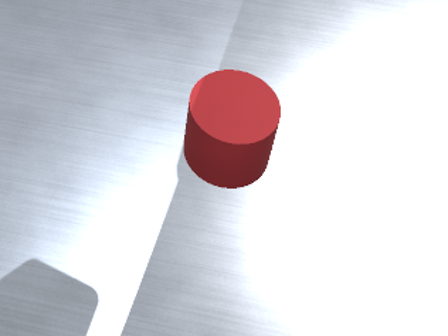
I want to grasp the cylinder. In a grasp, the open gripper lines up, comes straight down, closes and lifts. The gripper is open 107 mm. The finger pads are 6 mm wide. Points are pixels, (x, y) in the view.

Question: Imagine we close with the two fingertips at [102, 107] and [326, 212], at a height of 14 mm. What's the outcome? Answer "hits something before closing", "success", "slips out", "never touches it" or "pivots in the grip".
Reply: slips out
